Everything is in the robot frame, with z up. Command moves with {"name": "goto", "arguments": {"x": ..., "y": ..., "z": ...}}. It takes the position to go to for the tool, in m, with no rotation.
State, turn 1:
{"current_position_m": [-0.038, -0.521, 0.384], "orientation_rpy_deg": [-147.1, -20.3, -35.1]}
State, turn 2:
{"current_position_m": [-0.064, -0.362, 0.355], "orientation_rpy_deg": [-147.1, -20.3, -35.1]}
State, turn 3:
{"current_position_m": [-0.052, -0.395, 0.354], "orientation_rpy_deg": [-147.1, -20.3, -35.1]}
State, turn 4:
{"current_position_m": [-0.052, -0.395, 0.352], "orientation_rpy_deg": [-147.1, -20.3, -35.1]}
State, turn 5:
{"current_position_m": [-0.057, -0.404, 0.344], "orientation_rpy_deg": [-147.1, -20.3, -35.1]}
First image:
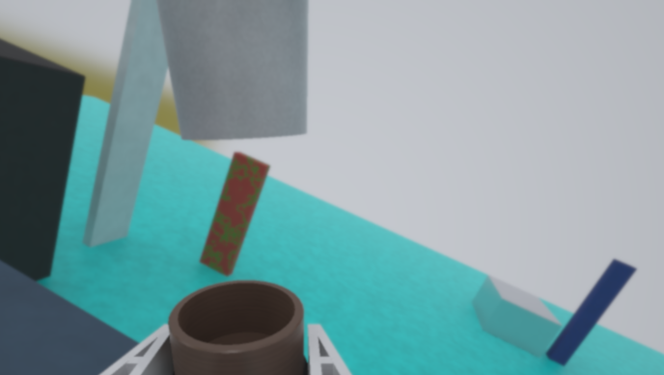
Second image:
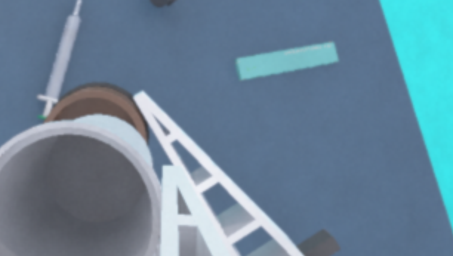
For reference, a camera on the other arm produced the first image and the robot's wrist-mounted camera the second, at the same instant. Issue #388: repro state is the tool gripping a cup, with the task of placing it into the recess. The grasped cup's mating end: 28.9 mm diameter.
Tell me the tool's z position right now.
0.344 m
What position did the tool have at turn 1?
[-0.038, -0.521, 0.384]
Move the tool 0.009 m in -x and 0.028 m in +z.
{"name": "goto", "arguments": {"x": -0.066, "y": -0.404, "z": 0.372}}
